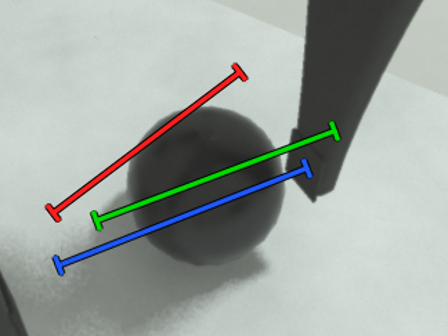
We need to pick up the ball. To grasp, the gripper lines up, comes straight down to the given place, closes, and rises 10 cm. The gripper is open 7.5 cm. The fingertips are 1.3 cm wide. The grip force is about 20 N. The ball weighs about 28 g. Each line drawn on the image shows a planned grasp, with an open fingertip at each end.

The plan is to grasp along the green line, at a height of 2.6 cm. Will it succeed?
Yes.
